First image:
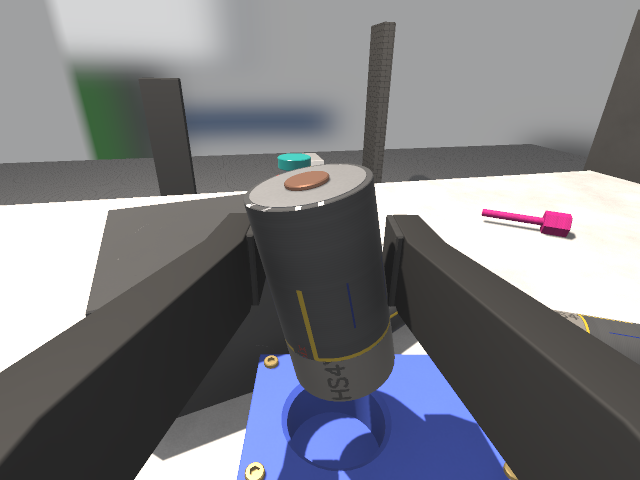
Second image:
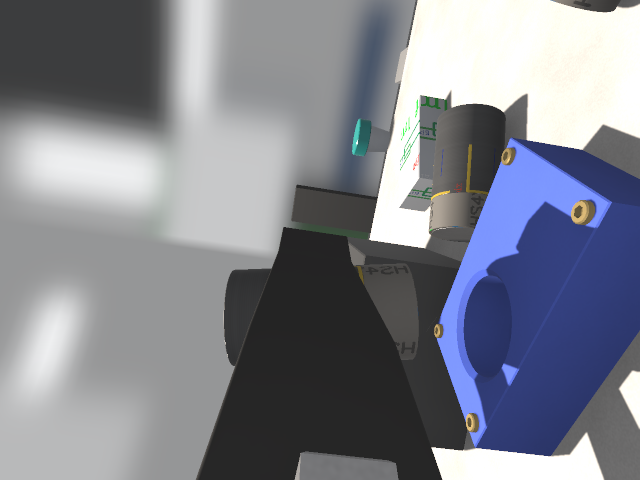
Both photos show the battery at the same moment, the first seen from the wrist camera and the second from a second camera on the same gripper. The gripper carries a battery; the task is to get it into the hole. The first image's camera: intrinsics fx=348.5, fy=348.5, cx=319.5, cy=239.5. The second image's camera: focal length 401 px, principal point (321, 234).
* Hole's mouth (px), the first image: (336, 415)
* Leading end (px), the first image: (344, 358)
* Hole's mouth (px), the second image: (480, 324)
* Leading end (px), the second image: (408, 310)
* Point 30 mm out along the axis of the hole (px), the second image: (399, 313)
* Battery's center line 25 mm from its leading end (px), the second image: (336, 313)
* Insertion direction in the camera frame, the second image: [0.99, 0.15, 0.07]
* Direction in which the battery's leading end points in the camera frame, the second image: [1.00, -0.04, 0.00]
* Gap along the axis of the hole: 27.2 mm
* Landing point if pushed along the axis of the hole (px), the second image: (482, 320)
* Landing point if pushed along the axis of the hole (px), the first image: (340, 415)

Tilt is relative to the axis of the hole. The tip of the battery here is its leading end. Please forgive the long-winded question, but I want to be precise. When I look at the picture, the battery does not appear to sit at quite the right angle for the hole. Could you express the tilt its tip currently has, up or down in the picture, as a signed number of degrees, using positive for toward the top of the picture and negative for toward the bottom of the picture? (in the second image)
+9.8°

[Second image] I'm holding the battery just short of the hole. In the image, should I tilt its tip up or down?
Down

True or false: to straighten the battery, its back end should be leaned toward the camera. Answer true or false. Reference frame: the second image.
true

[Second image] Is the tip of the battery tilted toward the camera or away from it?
toward

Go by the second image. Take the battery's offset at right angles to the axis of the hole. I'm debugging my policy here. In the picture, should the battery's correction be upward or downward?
Downward

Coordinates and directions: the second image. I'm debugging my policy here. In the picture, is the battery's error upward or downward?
Upward

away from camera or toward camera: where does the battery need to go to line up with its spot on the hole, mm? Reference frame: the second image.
away from camera, 1.0 mm

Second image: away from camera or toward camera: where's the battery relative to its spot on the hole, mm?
toward camera, 1.0 mm

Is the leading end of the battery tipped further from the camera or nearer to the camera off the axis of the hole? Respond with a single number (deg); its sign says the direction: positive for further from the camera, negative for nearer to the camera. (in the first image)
2.6
